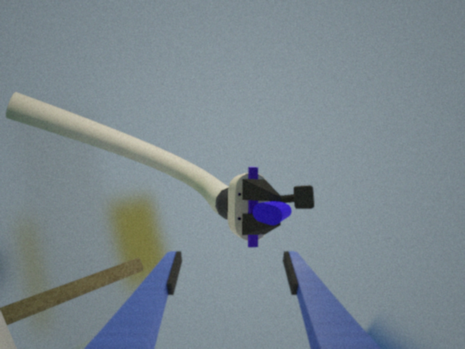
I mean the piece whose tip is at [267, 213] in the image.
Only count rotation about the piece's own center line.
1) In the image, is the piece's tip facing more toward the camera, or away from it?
Toward

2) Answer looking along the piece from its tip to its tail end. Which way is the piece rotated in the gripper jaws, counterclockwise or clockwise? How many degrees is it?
Clockwise, 14°

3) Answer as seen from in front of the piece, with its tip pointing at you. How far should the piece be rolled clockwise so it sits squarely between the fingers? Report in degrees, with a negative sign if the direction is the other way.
-14

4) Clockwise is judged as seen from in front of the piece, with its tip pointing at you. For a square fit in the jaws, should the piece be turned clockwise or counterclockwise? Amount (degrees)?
Counterclockwise, 14°
